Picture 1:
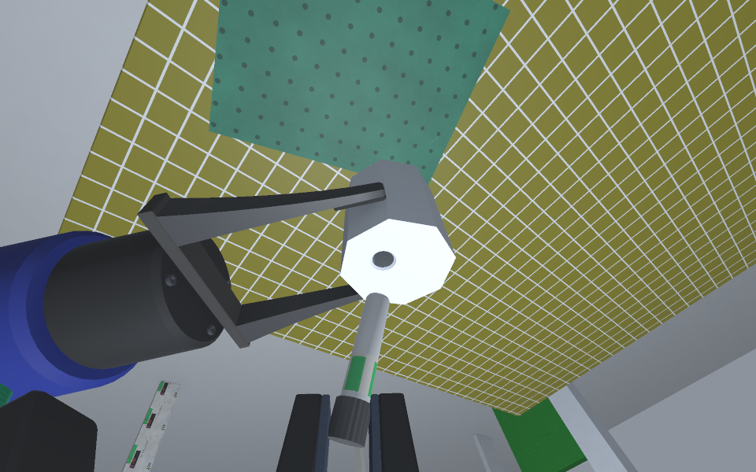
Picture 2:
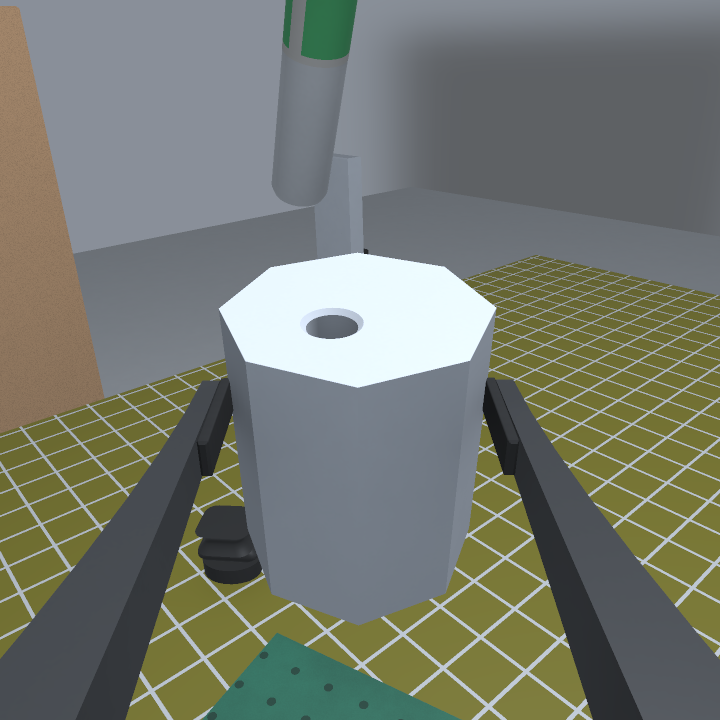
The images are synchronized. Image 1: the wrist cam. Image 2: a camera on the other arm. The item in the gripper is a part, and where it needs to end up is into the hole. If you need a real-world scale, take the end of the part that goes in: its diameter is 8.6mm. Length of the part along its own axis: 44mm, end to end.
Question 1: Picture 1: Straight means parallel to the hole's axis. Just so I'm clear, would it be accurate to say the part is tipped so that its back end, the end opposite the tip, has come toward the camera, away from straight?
No
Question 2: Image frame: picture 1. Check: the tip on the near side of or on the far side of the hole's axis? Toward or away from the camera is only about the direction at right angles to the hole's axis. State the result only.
near side
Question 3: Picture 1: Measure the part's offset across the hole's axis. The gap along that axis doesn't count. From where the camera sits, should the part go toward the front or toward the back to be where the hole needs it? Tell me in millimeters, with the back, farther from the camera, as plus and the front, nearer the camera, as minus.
+4.1 mm
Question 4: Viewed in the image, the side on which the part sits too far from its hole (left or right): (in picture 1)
Left
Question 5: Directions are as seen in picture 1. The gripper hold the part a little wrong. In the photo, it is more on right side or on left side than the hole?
Left side
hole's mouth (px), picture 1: (383, 260)
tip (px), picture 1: (378, 298)
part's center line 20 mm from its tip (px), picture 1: (365, 353)
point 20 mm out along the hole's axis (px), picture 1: (386, 295)
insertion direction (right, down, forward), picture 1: [-0.04, -0.60, 0.80]
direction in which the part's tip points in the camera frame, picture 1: [0.20, -0.74, 0.64]
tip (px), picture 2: (299, 191)
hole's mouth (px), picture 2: (331, 322)
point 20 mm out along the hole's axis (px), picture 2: (328, 214)
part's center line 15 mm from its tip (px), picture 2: (309, 99)
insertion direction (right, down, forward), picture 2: [0.00, 0.84, 0.54]
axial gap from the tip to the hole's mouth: 24.6 mm
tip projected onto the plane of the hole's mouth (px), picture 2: (306, 329)
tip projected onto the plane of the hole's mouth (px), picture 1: (375, 254)
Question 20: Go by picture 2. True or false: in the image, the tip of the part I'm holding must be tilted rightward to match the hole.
True
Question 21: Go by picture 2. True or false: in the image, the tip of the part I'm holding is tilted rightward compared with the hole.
False
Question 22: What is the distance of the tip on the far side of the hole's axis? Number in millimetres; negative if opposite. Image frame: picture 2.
-2.1
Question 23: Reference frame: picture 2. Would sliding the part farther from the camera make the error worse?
No
